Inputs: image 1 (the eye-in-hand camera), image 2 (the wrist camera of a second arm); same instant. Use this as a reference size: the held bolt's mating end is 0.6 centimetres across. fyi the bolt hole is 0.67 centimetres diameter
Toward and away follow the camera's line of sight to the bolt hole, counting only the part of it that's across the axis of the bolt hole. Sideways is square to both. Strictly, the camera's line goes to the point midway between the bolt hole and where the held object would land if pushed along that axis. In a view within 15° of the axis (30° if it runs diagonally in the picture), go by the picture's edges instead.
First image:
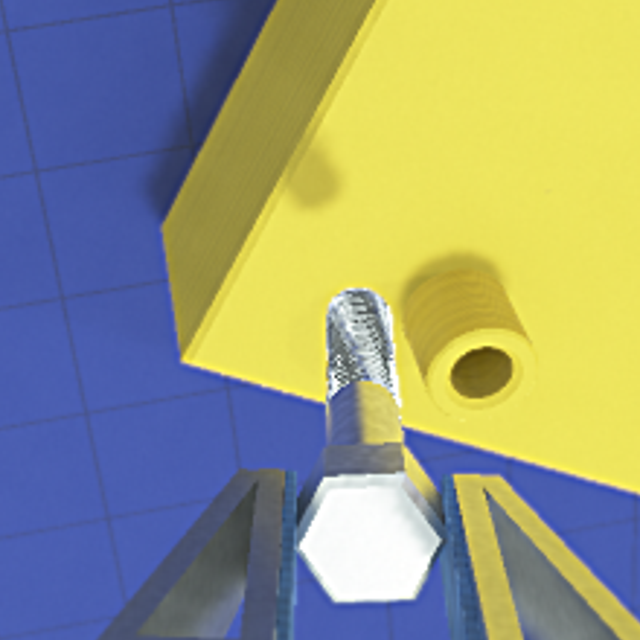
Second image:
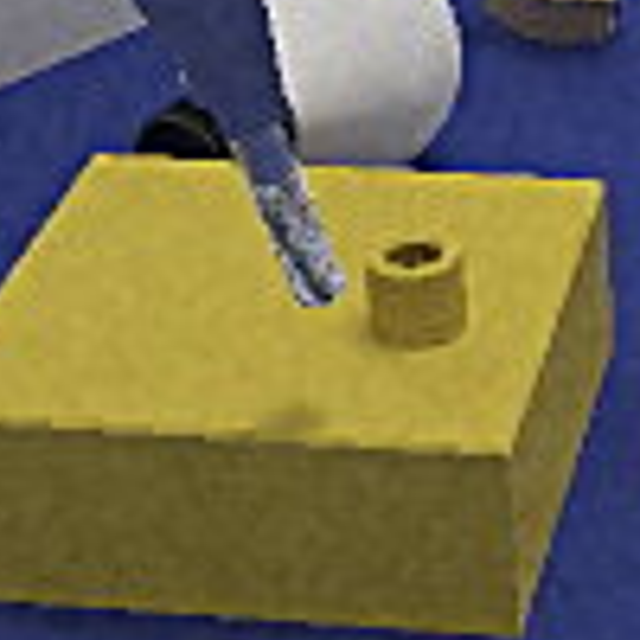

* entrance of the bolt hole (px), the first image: [483, 377]
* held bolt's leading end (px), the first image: [358, 315]
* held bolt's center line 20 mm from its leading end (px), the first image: [363, 419]
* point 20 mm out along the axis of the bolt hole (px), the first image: [549, 526]
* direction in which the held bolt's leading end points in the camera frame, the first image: [0.06, -0.21, 0.98]
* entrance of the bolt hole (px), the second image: [412, 250]
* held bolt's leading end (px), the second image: [320, 290]
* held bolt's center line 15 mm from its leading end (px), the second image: [281, 196]
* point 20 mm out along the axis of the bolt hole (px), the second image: [400, 100]
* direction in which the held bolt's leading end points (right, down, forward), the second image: [0.17, 0.69, 0.70]
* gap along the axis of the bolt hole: 0.0052 m
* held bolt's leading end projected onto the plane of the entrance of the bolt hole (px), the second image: [324, 330]
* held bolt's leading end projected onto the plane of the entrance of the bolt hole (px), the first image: [346, 281]
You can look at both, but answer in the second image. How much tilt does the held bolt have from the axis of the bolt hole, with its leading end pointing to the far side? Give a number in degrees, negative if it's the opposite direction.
13
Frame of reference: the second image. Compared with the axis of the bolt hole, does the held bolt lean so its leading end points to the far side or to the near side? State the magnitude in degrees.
far side, 13°
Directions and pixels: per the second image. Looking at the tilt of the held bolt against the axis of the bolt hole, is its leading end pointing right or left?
right
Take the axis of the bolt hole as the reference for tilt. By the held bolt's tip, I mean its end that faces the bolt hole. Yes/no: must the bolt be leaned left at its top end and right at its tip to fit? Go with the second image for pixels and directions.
no
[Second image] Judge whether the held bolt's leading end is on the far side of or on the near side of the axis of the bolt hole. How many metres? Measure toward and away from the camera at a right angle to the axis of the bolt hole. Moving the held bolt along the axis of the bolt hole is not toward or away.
near side, 0.0164 m
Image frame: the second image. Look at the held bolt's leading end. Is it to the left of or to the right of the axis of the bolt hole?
left
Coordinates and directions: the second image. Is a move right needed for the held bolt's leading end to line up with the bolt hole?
yes
